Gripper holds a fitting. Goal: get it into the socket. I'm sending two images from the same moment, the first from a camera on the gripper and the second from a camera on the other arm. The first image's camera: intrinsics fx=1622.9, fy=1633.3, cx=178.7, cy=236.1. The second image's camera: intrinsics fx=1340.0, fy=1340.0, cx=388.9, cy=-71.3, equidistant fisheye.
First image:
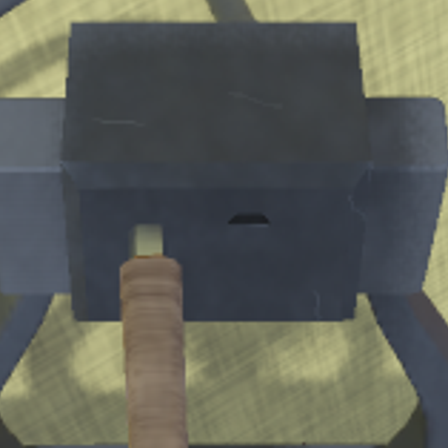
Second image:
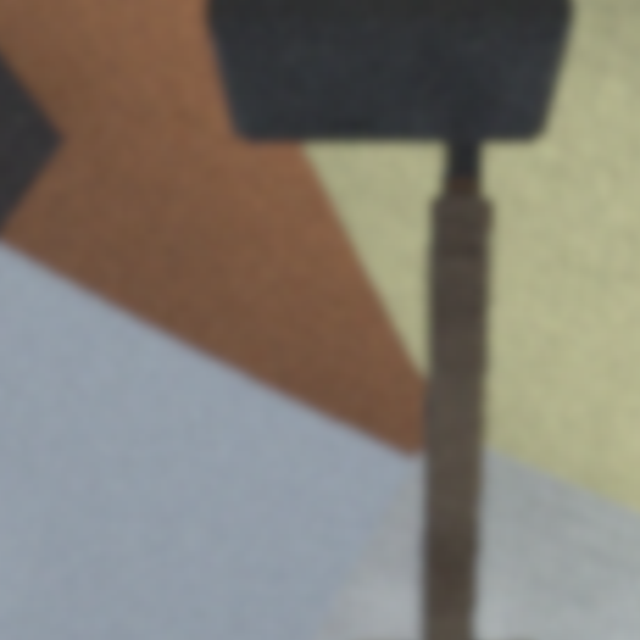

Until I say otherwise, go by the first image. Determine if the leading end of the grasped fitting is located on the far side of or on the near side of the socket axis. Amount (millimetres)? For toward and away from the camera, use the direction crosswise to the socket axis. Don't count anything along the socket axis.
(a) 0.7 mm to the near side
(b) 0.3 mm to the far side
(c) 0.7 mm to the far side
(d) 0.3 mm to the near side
a
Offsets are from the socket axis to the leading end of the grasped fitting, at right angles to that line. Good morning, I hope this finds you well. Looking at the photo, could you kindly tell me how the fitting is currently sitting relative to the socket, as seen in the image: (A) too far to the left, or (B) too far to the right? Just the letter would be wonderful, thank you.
A
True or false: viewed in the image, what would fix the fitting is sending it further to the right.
True
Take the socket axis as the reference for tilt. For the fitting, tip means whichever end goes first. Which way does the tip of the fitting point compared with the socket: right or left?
Left
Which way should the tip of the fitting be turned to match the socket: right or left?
Right
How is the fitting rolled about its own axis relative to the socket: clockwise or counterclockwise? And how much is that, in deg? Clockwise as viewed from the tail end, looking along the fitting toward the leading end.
Clockwise, 1°
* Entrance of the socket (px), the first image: (248, 220)
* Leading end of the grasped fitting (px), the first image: (148, 227)
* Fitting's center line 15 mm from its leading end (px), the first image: (153, 342)
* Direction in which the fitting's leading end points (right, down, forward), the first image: [-0.05, -0.75, 0.66]
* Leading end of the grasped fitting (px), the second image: (462, 144)
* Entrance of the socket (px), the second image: (353, 126)
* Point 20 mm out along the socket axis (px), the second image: (351, 325)
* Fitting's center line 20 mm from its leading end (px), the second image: (457, 341)
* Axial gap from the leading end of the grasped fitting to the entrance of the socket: 1.6 mm
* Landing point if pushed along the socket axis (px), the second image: (462, 128)
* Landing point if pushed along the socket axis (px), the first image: (148, 216)
